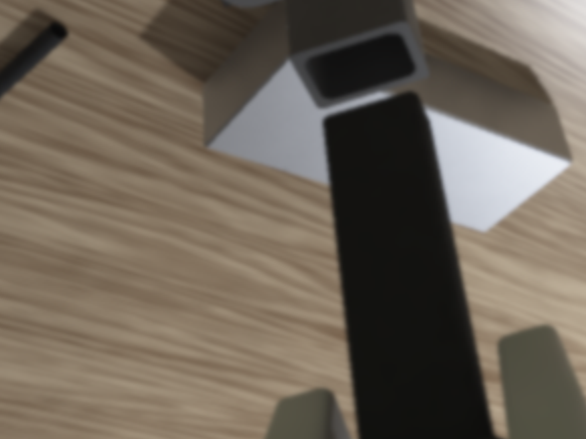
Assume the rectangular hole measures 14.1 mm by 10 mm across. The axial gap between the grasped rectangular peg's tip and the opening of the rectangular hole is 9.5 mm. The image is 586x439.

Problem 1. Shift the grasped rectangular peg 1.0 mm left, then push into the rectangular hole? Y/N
Yes. It's already straight, so go ahead.

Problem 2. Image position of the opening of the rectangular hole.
(361, 67)

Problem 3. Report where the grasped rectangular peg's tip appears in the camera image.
(377, 121)

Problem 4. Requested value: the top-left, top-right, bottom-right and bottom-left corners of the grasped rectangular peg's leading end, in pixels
(318, 116), (415, 87), (432, 126), (340, 153)

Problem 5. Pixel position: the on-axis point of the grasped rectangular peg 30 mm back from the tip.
(411, 334)

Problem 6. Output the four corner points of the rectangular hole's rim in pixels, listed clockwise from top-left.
(300, 60), (399, 29), (419, 73), (324, 102)

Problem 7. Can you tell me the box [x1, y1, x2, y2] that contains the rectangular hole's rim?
[300, 29, 419, 102]

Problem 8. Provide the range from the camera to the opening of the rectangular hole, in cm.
14.2 cm

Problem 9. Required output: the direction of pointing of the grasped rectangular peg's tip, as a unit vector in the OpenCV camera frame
[-0.16, -0.70, 0.70]

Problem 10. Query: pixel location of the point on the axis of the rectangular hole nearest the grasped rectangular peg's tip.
(369, 121)

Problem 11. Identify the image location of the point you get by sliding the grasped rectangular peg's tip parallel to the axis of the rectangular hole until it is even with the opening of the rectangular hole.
(368, 66)
